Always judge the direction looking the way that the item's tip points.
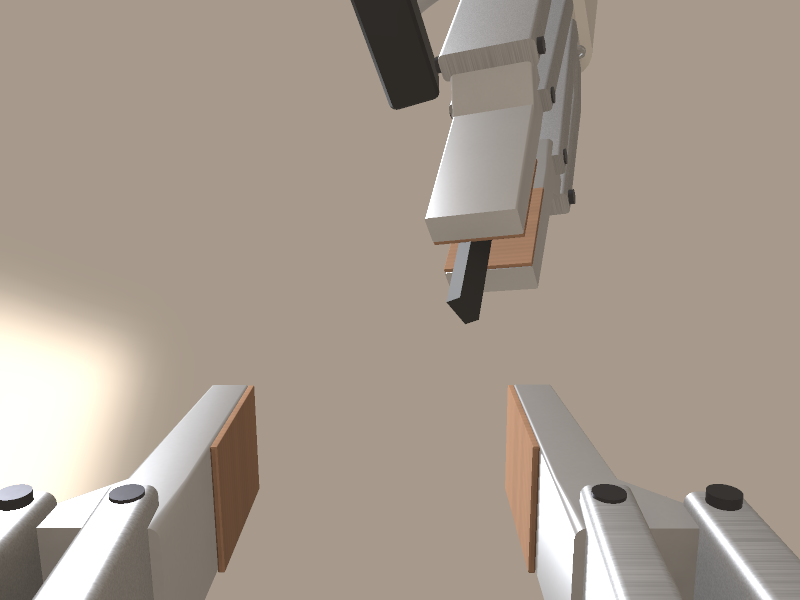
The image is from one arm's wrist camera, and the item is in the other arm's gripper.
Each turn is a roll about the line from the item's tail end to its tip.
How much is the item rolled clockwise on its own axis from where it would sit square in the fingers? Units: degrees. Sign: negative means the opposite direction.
18.1
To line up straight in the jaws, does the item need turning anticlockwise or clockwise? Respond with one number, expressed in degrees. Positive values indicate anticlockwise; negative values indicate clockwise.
18.1
